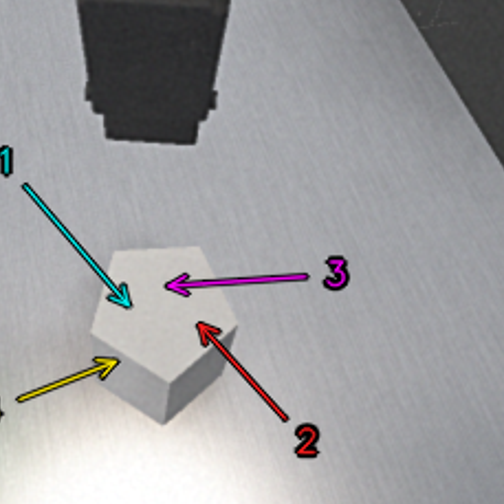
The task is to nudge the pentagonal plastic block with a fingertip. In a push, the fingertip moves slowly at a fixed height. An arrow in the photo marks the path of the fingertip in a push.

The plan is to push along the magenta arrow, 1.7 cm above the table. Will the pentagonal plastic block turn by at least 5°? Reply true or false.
true
